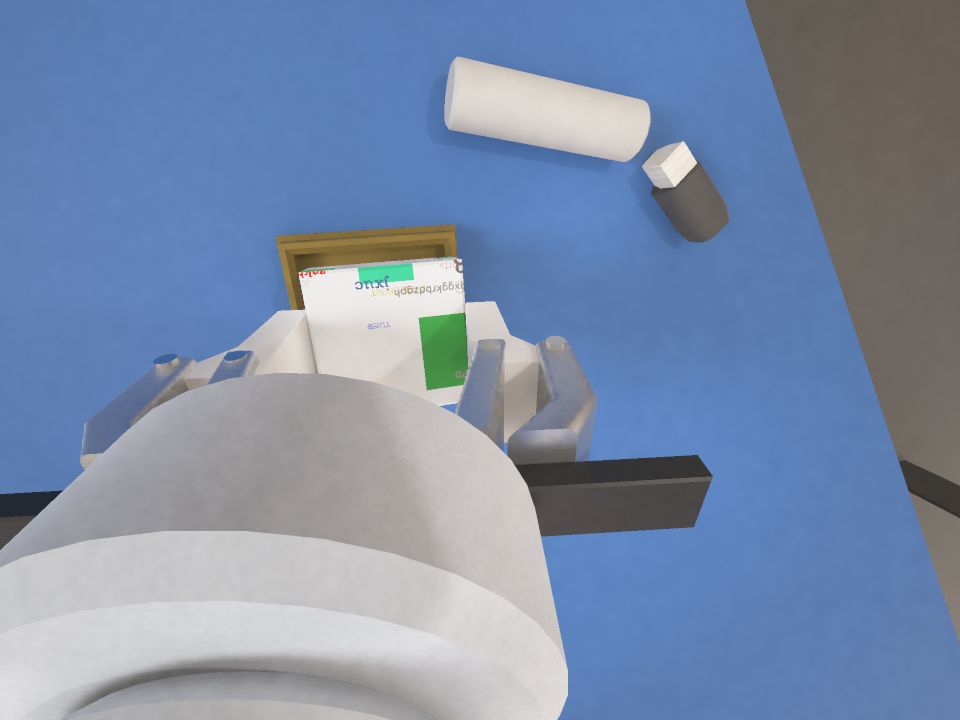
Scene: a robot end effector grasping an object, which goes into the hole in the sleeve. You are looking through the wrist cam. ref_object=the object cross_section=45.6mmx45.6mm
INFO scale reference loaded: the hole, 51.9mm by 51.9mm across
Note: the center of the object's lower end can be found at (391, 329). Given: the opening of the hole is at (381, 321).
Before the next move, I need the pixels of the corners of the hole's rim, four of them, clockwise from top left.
(292, 255), (445, 244), (455, 376), (321, 395)
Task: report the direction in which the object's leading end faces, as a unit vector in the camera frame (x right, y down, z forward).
[-0.24, -0.28, 0.93]
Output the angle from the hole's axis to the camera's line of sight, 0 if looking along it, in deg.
14°
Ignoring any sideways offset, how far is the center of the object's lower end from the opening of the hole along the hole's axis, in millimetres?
Hard to tell from nearly end-on: roughly 0 to 15 mm. A look from the side would settle it.
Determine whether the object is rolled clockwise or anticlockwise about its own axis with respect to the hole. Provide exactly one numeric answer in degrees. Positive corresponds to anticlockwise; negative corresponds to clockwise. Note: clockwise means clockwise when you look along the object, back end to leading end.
0
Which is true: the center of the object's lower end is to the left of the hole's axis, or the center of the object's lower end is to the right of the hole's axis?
right
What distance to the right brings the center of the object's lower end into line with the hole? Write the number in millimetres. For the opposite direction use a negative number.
-3.0
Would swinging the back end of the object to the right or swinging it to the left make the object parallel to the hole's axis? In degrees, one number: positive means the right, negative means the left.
0
